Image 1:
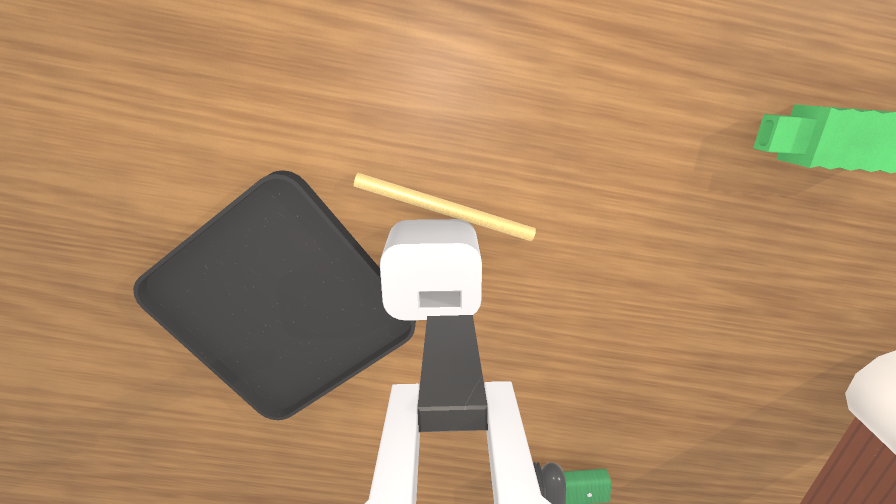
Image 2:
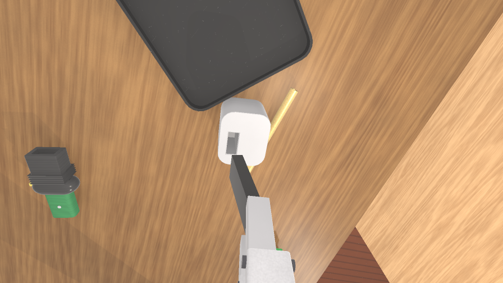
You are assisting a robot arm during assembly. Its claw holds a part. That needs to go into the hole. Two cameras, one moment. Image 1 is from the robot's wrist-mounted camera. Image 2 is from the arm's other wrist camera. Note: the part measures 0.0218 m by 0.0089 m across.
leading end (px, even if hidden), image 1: (450, 323)
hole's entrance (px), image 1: (439, 300)
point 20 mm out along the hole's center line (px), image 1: (439, 318)
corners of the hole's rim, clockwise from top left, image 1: (418, 292), (460, 291), (460, 307), (419, 308)
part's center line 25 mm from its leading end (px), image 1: (450, 345)
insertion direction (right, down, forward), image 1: [-0.01, -0.37, 0.93]
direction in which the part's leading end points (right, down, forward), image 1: [-0.01, -0.23, 0.97]
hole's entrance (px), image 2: (232, 143)
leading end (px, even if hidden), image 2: (235, 165)
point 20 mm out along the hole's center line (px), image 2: (233, 154)
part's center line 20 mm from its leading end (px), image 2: (240, 180)
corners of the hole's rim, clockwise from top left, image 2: (228, 132), (239, 133), (236, 154), (225, 154)
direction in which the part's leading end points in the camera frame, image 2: [-0.24, -0.46, 0.85]
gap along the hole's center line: 0.029 m
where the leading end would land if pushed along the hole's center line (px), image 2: (234, 149)
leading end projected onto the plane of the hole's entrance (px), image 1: (449, 296)
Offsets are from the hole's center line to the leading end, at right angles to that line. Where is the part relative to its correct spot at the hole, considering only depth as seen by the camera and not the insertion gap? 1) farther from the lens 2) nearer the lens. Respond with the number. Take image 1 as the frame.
2
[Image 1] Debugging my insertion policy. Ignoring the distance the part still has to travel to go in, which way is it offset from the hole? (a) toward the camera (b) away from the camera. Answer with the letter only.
a
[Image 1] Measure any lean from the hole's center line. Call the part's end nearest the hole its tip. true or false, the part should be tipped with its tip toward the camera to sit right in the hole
true
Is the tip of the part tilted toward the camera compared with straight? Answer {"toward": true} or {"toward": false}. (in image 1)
{"toward": false}
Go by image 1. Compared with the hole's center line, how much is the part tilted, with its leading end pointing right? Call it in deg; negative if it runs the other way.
0.2
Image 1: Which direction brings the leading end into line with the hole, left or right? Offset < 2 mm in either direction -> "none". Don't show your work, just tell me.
left
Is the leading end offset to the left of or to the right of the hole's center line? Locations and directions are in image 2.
right
